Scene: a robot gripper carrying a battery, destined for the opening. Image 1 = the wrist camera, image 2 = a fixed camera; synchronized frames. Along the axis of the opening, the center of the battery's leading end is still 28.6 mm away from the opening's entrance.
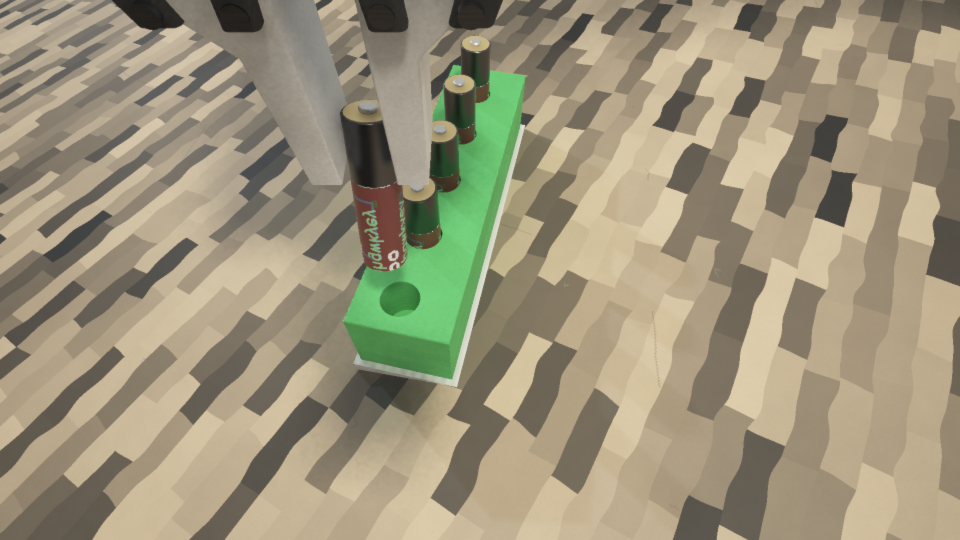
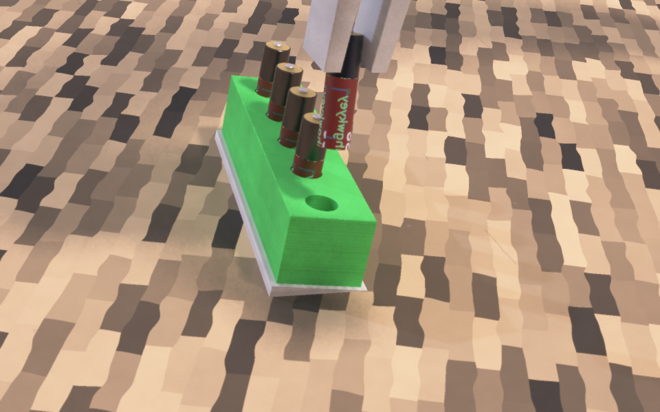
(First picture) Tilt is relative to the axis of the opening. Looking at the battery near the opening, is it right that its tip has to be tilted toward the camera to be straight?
No
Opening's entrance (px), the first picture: (400,298)
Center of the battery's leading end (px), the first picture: (385,257)
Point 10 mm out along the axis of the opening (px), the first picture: (396,284)
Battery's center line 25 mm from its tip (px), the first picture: (378,192)
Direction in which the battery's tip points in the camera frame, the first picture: [-0.05, 0.73, 0.68]
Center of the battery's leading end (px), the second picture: (333,147)
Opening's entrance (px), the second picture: (321,203)
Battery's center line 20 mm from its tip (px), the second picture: (338,101)
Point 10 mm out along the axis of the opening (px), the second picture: (326,183)
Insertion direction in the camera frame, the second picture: [-0.20, 0.88, 0.44]
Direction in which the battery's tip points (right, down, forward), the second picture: [-0.12, 0.96, 0.24]
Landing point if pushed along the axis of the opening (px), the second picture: (320,204)
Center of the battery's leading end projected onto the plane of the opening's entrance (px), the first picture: (396,301)
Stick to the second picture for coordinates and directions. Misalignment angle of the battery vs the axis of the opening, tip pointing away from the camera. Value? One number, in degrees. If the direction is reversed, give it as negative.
-12
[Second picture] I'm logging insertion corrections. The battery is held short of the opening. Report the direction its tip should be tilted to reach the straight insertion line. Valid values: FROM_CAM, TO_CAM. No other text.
FROM_CAM
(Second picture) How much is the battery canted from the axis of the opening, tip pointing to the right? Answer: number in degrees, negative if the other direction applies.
5
